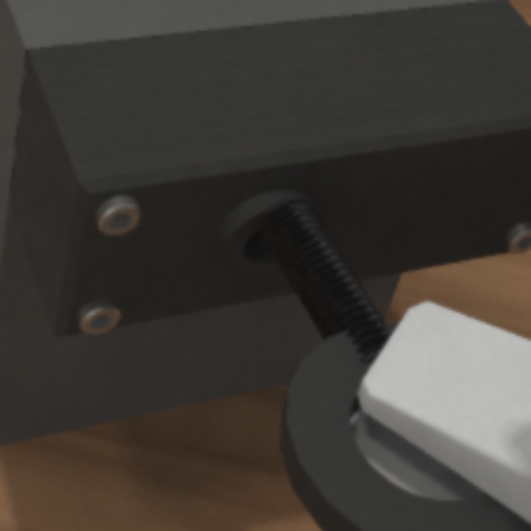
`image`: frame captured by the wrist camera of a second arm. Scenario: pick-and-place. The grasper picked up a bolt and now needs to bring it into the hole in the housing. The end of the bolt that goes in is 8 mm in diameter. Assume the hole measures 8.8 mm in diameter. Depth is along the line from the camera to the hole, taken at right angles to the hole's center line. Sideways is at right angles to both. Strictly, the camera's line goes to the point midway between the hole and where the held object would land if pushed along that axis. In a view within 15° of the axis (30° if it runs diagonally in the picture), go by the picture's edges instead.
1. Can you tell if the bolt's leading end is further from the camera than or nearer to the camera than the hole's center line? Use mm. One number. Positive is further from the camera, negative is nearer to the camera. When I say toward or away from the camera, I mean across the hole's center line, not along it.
-5.4
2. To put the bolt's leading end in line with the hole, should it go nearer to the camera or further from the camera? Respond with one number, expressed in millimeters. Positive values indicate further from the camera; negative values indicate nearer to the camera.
+5.4
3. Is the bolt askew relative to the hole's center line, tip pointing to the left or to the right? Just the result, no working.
Left
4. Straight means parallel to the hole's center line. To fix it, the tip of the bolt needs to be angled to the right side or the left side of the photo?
It needs to be angled to the right side.
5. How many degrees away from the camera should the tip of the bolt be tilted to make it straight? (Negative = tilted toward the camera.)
-4°
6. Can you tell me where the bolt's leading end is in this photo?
(285, 216)
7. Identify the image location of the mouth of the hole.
(272, 242)
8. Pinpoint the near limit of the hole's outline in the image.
(263, 226)
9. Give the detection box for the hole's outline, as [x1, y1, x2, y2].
[243, 220, 300, 263]
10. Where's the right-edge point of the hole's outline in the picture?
(299, 227)
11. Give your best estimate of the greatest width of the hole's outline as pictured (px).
62
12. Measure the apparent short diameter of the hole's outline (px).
36
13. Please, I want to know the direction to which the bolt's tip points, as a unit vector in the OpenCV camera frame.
[-0.34, -0.52, 0.78]
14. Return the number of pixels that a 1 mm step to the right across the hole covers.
7.1
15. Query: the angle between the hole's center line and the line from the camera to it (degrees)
55
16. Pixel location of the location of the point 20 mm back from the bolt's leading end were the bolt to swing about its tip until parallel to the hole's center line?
(348, 333)
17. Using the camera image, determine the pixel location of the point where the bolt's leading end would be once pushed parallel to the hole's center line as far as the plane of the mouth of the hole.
(282, 211)
